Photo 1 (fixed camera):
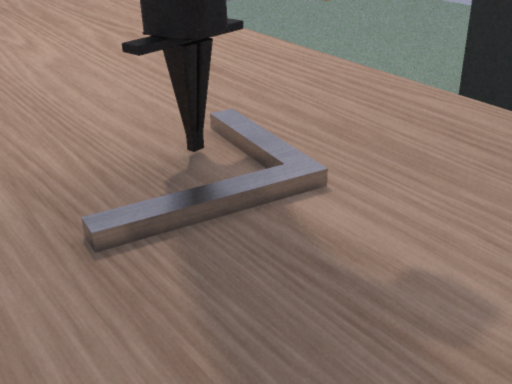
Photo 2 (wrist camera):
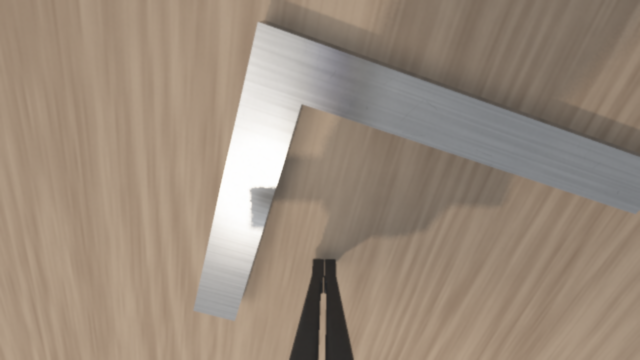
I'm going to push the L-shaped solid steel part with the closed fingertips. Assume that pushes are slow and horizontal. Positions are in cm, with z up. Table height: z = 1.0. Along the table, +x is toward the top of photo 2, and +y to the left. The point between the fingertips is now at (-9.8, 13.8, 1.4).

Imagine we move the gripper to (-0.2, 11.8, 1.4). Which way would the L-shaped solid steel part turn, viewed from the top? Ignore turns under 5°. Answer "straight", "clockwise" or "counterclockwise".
straight
